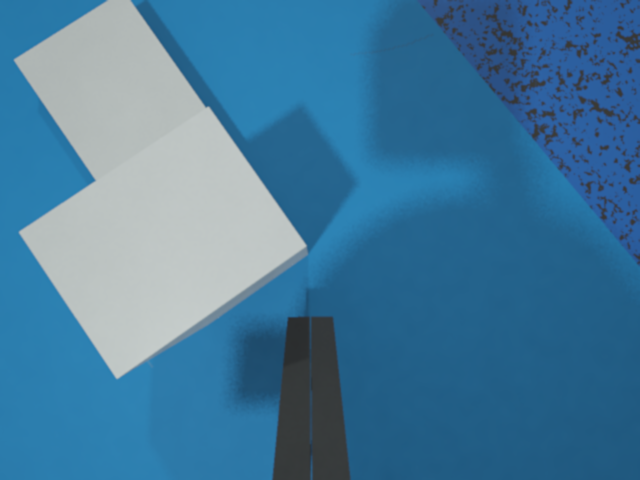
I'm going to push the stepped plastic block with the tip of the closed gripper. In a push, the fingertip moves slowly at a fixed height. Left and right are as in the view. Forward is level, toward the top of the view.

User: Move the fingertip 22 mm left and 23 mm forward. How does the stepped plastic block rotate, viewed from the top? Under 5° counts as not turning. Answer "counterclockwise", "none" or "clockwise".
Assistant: none
